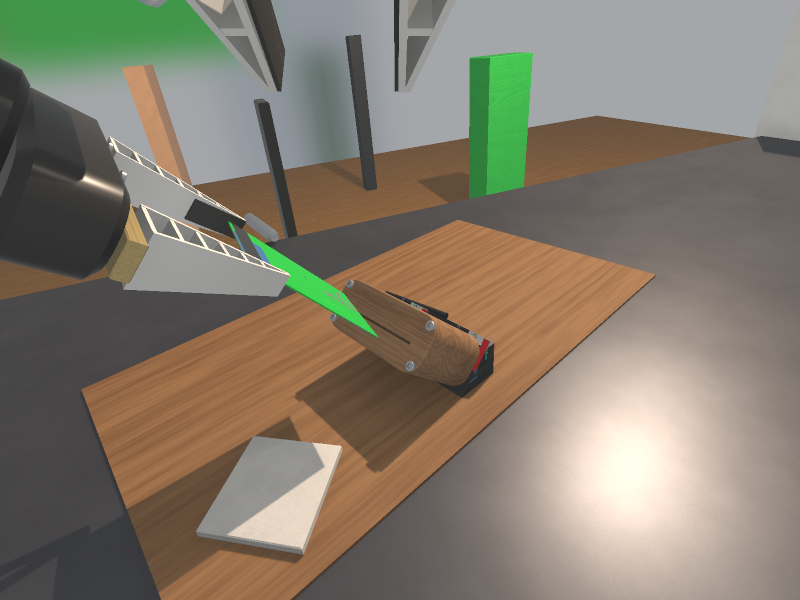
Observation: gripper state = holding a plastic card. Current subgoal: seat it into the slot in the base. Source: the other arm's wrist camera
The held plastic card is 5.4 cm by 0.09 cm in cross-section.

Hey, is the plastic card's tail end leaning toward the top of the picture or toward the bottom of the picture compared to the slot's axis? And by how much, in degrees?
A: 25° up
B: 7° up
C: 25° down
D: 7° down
B
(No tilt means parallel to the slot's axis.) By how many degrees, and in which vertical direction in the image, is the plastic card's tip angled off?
7° down
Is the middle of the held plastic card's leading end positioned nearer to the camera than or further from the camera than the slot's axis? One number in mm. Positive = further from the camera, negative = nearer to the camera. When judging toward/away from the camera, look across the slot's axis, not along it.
5
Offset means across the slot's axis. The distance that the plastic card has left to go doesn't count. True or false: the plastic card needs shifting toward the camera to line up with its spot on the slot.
True
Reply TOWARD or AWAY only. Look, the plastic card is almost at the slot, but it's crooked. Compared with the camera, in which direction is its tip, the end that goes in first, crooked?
TOWARD
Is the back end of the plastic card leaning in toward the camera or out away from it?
away
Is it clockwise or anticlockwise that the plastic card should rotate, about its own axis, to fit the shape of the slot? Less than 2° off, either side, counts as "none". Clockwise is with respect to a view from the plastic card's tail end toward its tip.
Anticlockwise
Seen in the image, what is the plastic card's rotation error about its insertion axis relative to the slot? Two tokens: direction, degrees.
clockwise 13
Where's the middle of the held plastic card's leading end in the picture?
x=359, y=314
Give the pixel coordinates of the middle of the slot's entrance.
x=379, y=325
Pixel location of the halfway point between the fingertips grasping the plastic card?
x=259, y=254
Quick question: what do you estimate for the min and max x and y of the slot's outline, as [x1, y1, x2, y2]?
[353, 309, 408, 343]
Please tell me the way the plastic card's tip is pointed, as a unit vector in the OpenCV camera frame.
[0.63, 0.44, 0.64]
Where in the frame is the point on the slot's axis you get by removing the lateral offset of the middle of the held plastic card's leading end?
x=364, y=319
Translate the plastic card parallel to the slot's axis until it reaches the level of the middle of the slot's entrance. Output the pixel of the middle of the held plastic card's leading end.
x=374, y=320
